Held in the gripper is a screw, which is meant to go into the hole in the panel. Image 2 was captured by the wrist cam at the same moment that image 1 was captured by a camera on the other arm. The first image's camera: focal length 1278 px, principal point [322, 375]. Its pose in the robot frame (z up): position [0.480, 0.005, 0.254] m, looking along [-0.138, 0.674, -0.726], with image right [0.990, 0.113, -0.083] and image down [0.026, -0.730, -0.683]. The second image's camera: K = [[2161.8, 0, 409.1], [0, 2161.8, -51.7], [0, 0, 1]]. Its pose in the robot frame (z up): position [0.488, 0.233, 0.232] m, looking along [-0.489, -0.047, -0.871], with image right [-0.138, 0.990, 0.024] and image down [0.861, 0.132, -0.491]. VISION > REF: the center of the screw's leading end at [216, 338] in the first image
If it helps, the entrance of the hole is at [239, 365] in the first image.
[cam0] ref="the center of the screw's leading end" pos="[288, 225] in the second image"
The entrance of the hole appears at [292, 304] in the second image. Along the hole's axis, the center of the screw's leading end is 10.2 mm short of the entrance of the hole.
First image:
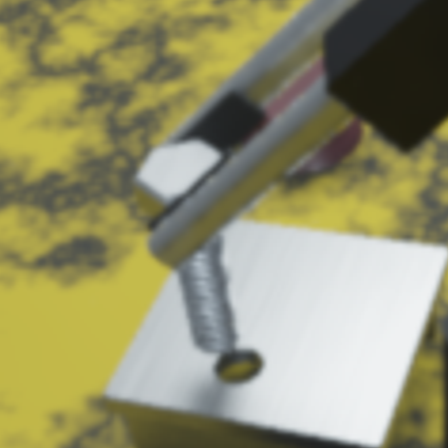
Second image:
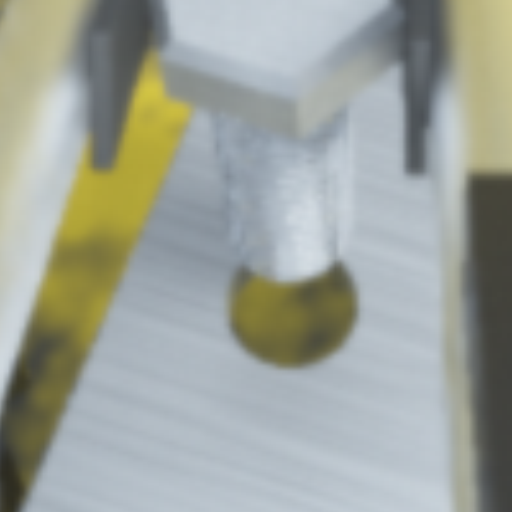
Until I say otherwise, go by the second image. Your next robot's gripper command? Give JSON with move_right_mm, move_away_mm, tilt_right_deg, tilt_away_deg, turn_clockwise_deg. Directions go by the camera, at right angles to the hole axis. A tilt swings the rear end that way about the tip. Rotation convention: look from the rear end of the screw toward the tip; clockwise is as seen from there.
{"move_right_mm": -0.2, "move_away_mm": -4.1, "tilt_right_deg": 0, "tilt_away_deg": 0, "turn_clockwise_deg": 0}
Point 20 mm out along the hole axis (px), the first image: [228, 306]
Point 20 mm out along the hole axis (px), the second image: [287, 227]
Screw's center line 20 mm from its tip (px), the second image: [283, 137]
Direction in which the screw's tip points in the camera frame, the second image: [-0.02, 0.49, 0.87]
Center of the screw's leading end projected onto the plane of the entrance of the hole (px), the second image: [291, 264]
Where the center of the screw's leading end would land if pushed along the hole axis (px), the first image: [222, 367]
